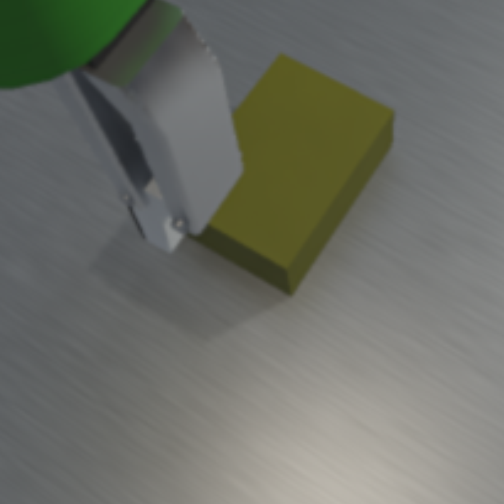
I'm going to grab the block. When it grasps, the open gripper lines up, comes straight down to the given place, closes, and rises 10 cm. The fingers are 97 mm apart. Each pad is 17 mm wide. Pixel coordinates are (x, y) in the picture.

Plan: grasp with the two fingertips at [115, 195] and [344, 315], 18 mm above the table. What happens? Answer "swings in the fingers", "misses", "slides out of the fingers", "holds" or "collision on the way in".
holds
